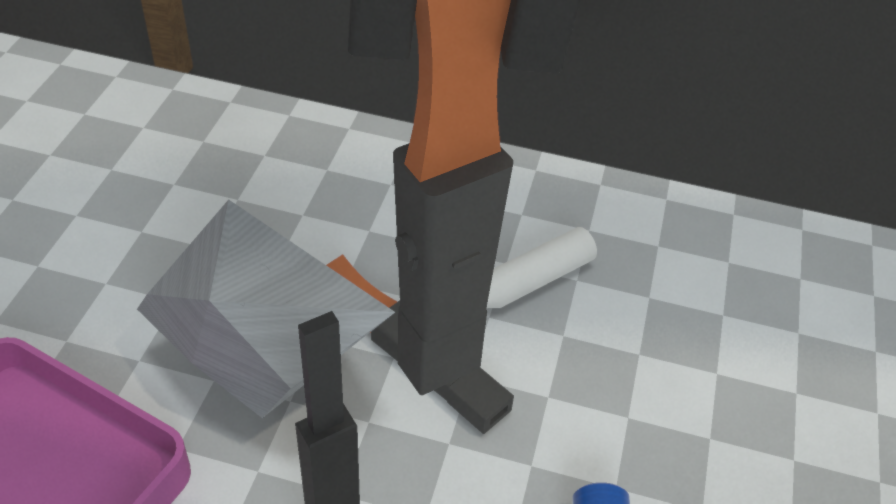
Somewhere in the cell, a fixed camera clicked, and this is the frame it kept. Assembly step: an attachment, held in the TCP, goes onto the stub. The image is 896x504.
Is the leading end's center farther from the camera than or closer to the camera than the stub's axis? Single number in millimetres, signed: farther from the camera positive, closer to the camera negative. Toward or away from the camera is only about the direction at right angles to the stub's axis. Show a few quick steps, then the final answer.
Leading end at [439, 365], stub at [318, 323]
Gap along the axis ≈ 4.7 mm
Pushed straight on, it lands at [438, 377]
Its miss has a component of 55.9 px closer to the camera
Scale that way ≈ 3.59 px/mm
Offset = 55.9 / 3.59 = 15.6 mm
Answer: -15.6

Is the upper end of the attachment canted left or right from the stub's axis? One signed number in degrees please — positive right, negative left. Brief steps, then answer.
Leading end at [439, 365]
50 mm back along its center line: [450, 199]
If it were straight, that would be at [451, 201]
The difference has a component of 1.1 px left
At about 5.56 px/mm, that's 1.1 / 5.56 = 0.2 mm
Its upper end leans asin(0.2 / 50) = 0° that way
Answer: 0

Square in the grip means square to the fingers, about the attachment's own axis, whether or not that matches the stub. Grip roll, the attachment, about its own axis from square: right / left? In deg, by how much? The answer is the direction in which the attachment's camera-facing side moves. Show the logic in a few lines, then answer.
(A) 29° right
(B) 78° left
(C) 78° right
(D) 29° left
Across its leading end, its midline runs from [408, 379] to [469, 350]
Square in the fingers, that would run from [403, 365] to [474, 364]
So it's rolled about 29° right
Answer: A

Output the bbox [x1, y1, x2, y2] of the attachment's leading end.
[396, 334, 482, 397]

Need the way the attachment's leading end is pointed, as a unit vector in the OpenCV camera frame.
[-0.05, 0.68, 0.73]

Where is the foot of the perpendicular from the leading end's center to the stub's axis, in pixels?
[317, 310]
